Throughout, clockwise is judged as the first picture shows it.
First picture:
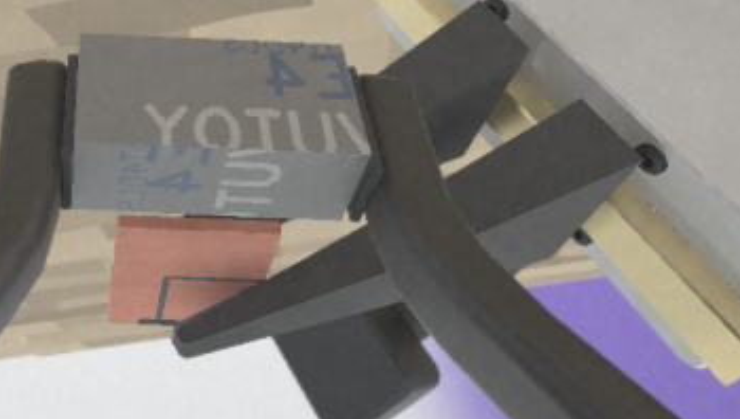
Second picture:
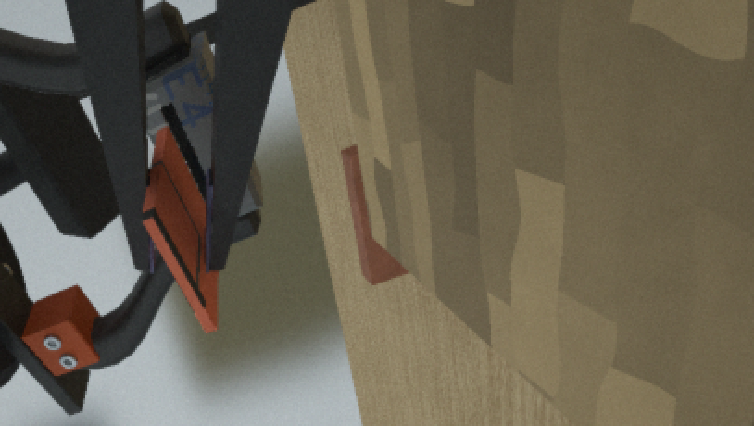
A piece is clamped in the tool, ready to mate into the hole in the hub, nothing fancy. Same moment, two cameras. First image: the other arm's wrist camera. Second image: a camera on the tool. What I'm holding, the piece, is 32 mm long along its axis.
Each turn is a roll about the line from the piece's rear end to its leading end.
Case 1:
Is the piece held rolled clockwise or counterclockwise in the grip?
Clockwise
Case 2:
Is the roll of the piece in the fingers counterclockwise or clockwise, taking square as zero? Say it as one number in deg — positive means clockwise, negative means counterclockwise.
26
